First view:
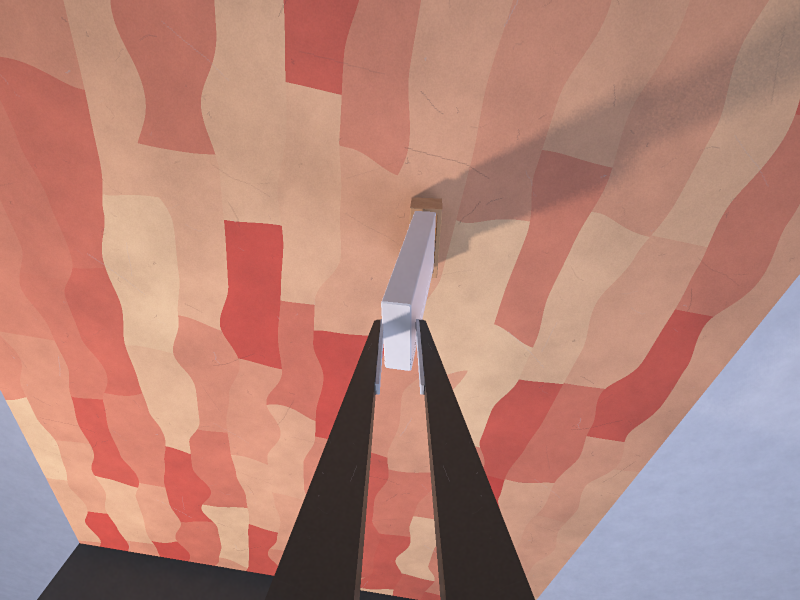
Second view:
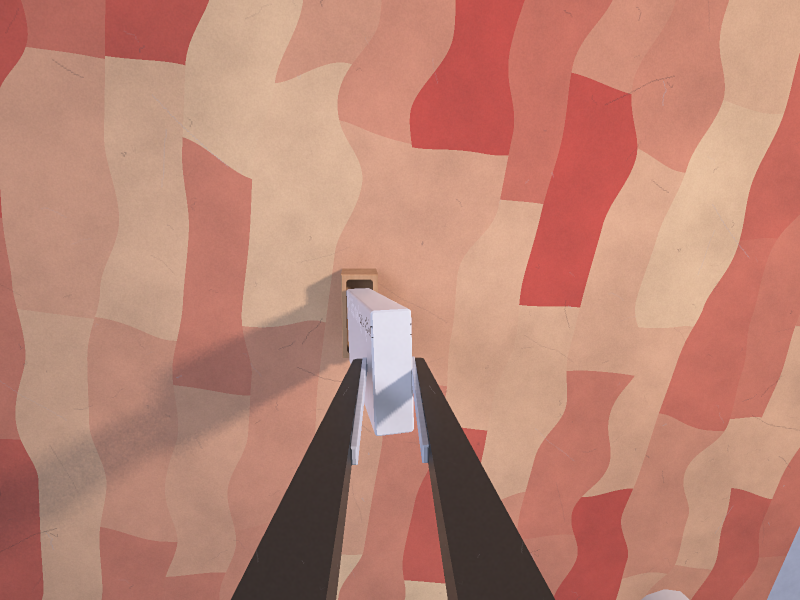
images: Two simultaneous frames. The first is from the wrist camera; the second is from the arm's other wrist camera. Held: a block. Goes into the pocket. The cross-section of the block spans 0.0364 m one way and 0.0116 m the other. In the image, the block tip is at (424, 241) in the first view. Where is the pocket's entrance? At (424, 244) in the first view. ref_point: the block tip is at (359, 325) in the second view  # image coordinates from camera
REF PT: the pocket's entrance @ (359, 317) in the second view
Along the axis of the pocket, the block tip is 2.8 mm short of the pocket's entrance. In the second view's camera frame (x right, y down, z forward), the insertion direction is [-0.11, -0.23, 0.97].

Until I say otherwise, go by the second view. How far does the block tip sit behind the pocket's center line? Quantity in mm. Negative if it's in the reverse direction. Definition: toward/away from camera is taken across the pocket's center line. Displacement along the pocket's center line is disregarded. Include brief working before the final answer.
The second view: tip at (359, 325), pocket at (359, 317)
The first view: tip at (424, 241), pocket at (424, 244)
Let g be the gap along the axis, d the offset away from the second view's camera, and s the offset to the right in the second view
s ≈ -0.1 mm
In the second view it looks 4.1 mm out along the axis: 0.27 g + 0.96 d = 4.1
In the first view it looks -2.1 mm out along the axis: 0.38 g - 0.92 d + 0.01 s = -2.1
Solving: g = 2.9 mm, d = 3.5 mm
Answer: 3.5
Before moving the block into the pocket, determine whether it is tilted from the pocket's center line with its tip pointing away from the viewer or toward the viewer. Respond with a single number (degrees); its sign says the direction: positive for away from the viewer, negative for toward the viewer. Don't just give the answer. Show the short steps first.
Tip at (359, 325)
50 mm back along its center line: (375, 348)
If it were straight, that would be at (360, 365)
The difference has a component of 15.6 px toward the viewer
At about 2.6 px/mm, that's 15.6 / 2.6 = 6.0 mm
Its rear end leans asin(6.0 / 50) = 7° that way, so its tip points away from the viewer
Answer: 7
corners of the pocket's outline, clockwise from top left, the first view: (414, 212), (437, 213), (433, 274), (411, 273)
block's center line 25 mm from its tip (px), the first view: (417, 264)
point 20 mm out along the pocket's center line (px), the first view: (423, 259)
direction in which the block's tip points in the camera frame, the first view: [0.19, -0.60, 0.78]
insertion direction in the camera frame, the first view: [0.08, -0.51, 0.86]
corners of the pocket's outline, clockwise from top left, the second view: (345, 279), (373, 279), (373, 353), (347, 353)
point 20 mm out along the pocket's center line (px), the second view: (360, 329)
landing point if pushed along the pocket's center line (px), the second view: (359, 323)
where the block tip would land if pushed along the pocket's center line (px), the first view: (424, 239)
